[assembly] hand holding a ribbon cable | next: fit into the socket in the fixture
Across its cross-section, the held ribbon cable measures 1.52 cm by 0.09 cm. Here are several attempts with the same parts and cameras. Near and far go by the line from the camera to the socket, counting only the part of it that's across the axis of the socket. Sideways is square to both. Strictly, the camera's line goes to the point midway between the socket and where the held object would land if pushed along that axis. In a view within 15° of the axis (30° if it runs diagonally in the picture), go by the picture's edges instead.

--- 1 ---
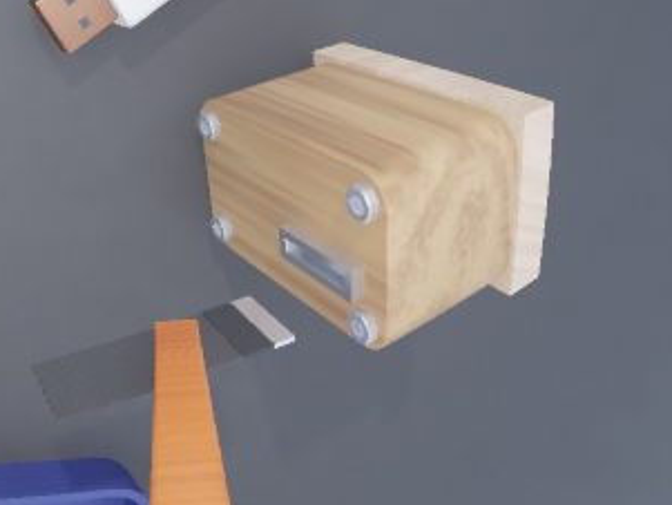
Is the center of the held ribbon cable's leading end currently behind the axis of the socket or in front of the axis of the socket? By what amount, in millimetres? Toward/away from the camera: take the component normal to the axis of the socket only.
Behind, 4.2 mm
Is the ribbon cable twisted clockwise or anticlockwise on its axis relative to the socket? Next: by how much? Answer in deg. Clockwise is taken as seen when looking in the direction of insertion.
0.0°
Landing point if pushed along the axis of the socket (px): (315, 295)
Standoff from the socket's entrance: 9.8 mm

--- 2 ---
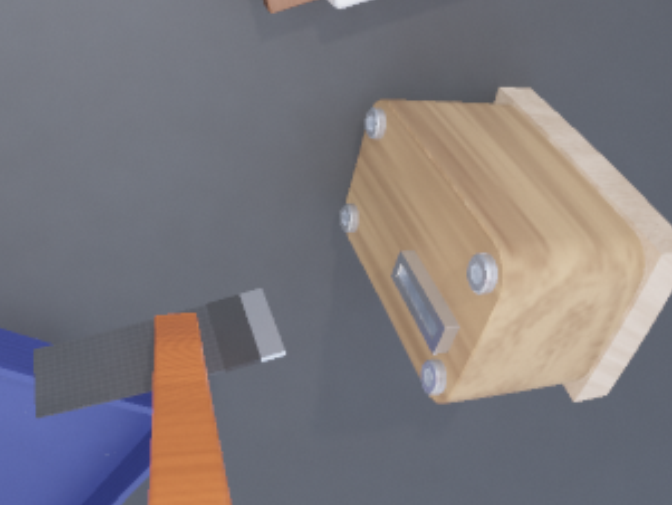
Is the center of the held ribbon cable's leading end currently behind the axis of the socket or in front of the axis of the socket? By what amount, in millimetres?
In front, 0.3 mm
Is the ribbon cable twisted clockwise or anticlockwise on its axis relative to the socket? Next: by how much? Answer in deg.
0.0°
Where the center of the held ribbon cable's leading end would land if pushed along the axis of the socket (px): (417, 310)
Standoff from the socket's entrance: 27.6 mm

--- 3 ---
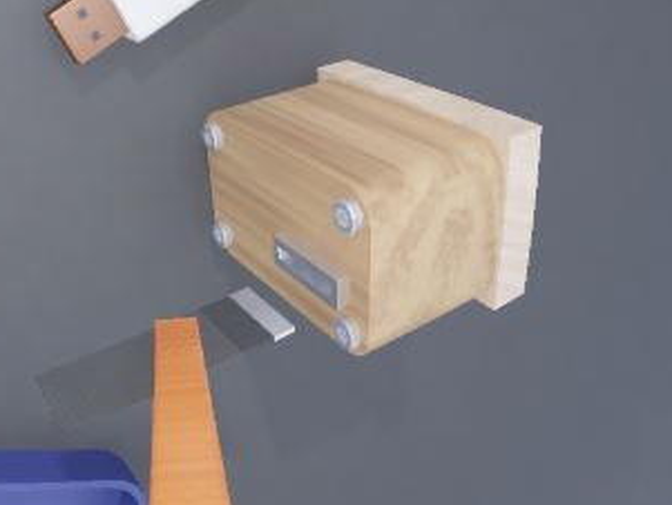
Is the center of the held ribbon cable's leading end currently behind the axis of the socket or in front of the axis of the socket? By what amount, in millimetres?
In front, 4.3 mm
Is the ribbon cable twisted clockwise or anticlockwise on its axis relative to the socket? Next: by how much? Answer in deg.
0.0°
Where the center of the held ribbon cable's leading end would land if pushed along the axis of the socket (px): (321, 287)
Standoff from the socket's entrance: 10.9 mm

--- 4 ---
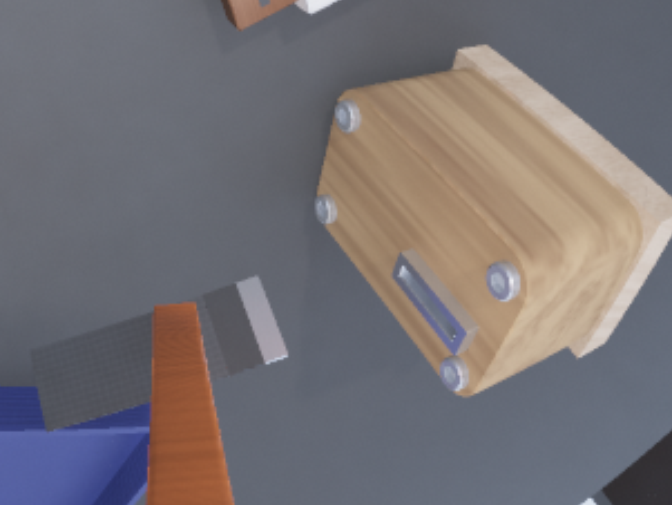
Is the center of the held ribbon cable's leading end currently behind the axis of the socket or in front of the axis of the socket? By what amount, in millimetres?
Behind, 4.1 mm
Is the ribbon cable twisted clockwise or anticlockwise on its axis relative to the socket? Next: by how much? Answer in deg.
Clockwise, 13.1°
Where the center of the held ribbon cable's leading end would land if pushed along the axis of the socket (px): (403, 272)
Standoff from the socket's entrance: 27.7 mm

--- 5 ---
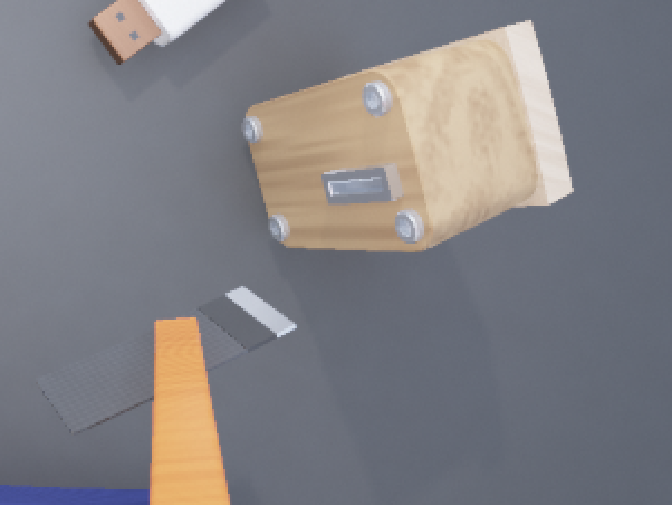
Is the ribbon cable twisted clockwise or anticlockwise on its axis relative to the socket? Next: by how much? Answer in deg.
Clockwise, 23.7°
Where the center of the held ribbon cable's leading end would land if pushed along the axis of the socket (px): (381, 257)
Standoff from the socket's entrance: 26.7 mm

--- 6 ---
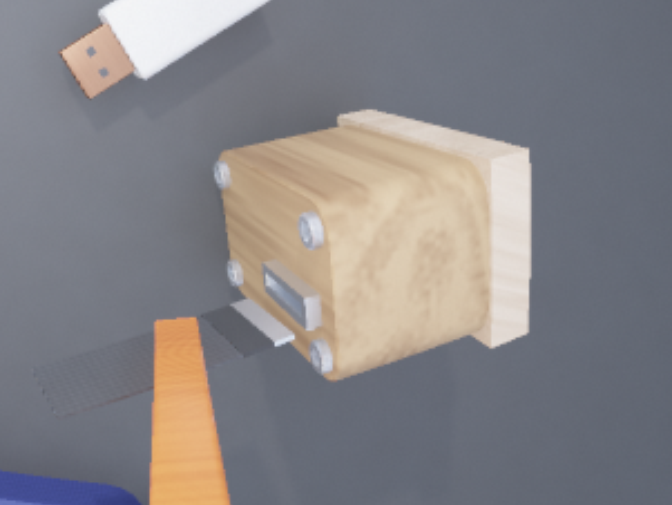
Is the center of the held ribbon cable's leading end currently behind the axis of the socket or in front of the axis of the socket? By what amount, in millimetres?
In front, 7.6 mm
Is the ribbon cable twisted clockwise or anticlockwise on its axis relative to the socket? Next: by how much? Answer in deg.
Clockwise, 6.2°
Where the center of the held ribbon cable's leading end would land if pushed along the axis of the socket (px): (301, 309)
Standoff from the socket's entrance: 5.8 mm

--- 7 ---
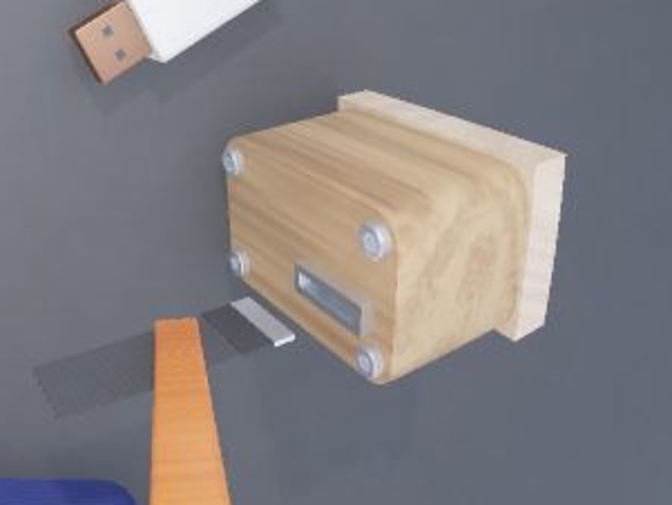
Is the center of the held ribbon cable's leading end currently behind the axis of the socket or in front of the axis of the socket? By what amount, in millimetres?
In front, 0.3 mm
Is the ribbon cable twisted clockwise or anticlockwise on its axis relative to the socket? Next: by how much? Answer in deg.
0.0°
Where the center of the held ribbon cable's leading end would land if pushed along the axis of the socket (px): (326, 296)
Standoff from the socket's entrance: 11.9 mm

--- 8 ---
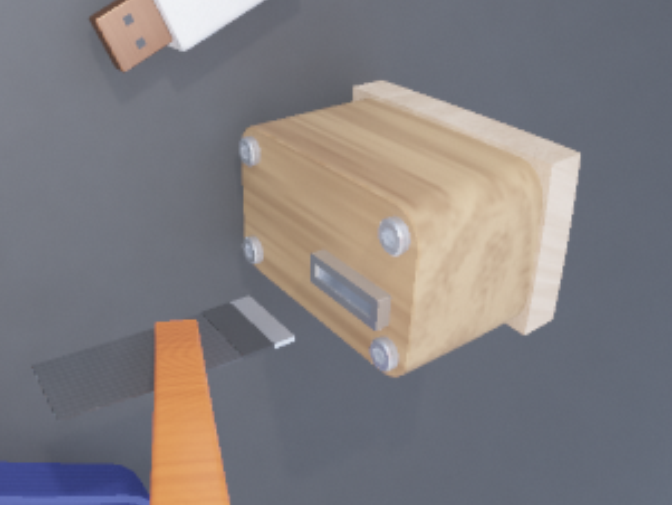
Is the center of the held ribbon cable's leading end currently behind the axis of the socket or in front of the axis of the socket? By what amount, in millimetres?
0.0 mm
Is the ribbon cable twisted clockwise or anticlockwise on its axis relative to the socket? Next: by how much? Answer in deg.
0.0°
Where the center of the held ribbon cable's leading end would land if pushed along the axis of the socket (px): (342, 290)
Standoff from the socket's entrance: 15.4 mm
